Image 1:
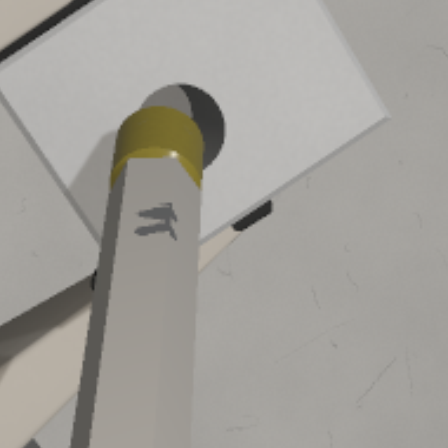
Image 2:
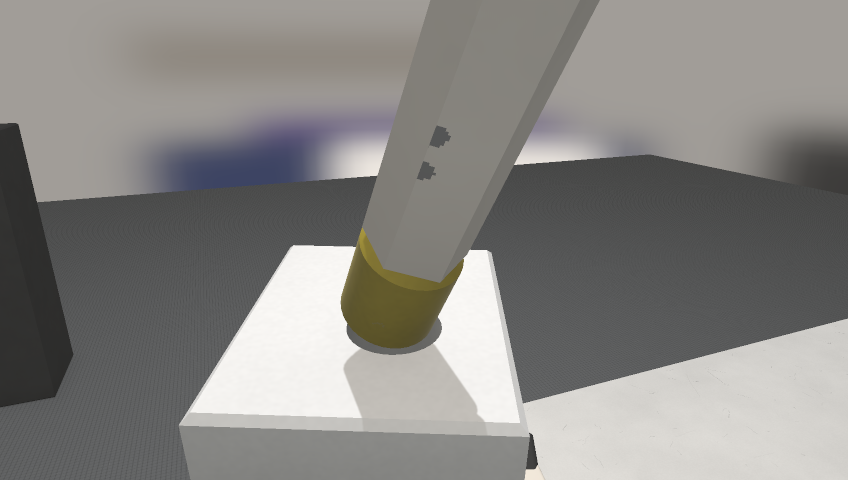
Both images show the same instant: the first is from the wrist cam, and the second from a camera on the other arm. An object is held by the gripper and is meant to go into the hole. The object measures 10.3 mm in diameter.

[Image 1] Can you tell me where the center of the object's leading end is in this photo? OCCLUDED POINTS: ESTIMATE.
(160, 141)
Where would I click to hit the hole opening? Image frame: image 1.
(179, 130)
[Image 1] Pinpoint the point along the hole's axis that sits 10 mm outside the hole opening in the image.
(189, 136)
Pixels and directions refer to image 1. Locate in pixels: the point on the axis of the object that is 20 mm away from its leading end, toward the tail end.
(150, 235)
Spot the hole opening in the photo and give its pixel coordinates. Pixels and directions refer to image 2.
(394, 326)
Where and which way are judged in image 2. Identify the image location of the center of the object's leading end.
(386, 312)
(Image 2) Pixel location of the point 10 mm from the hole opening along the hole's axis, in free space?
(393, 247)
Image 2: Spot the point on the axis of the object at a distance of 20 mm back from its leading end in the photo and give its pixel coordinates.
(444, 171)
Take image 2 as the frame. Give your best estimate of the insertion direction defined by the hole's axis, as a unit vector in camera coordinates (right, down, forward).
[-0.02, 0.92, 0.40]
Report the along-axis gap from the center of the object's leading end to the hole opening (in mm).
4
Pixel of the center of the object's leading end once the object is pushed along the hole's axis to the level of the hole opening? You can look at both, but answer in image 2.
(386, 340)
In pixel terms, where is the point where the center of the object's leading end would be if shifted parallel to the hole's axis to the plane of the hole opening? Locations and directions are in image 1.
(157, 139)
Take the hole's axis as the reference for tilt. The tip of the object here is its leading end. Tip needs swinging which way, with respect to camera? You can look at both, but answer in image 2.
Toward the camera.
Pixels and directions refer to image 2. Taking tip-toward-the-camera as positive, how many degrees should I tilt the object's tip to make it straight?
22 degrees
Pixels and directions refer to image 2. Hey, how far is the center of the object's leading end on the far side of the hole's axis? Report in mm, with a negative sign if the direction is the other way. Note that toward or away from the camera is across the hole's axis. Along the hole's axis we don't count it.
-3
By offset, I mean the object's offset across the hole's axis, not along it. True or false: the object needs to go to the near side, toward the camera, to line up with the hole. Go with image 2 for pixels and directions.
False
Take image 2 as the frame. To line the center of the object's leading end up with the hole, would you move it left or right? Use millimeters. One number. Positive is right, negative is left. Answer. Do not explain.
1
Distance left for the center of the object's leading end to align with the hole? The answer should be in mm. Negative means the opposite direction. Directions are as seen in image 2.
-1
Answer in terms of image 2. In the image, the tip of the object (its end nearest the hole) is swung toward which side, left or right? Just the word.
left
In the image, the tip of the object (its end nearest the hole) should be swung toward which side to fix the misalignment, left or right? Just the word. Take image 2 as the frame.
right
